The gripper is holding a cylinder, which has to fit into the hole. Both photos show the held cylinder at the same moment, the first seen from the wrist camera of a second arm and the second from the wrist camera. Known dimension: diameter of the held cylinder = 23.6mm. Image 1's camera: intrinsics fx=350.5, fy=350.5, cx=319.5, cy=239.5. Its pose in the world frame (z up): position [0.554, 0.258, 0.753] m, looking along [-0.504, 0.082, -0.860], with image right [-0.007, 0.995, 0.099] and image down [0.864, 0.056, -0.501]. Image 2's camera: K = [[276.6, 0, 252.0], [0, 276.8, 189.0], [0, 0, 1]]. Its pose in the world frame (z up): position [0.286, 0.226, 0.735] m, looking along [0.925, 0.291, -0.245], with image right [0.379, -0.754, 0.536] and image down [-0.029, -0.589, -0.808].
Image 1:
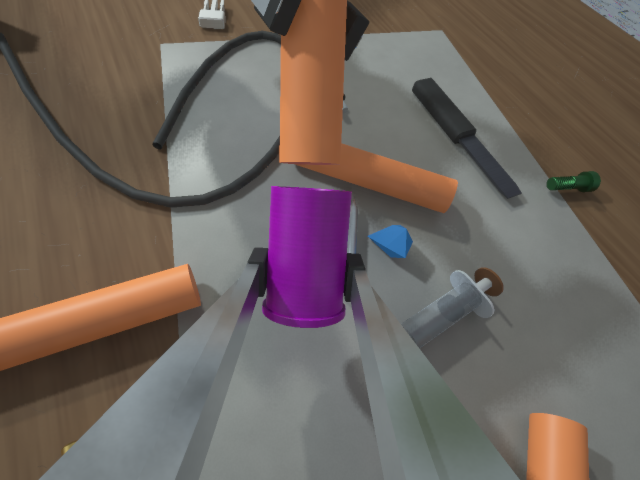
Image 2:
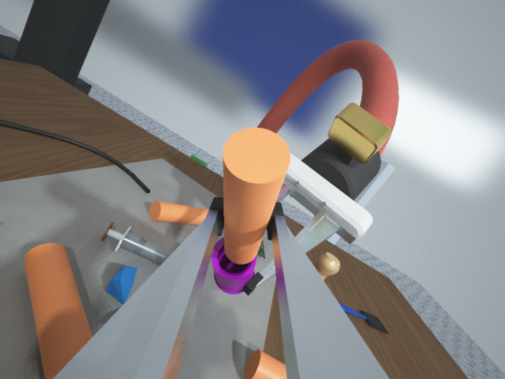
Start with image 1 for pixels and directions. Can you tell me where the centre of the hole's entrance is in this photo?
(311, 188)
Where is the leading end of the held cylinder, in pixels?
(310, 163)
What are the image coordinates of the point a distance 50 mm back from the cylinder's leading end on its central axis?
(313, 22)
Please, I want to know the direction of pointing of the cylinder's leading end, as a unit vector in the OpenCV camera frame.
[-0.03, 0.98, 0.17]
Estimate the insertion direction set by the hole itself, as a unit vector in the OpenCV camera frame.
[-0.07, 0.98, 0.17]
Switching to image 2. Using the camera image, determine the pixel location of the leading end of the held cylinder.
(241, 247)
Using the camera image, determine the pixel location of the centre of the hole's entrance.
(234, 256)
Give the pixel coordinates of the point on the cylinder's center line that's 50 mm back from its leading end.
(245, 220)
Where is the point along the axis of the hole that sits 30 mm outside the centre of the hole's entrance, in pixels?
(233, 242)
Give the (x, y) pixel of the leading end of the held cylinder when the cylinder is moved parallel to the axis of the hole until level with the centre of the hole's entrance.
(241, 251)
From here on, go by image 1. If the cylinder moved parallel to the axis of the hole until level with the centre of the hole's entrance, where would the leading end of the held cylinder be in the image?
(308, 189)
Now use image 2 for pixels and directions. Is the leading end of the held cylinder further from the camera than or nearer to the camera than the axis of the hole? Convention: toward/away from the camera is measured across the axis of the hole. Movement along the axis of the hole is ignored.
further
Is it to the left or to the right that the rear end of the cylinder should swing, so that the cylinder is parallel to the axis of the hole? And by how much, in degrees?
left, 1.8 degrees
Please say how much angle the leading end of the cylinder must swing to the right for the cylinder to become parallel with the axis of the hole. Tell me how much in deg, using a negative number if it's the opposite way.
1.8
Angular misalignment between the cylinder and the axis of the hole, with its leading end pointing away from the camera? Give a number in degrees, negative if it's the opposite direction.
1.3
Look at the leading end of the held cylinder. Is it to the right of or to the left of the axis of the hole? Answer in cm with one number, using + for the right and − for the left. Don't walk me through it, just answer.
0.50
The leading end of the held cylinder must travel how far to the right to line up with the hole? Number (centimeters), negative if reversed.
-0.50
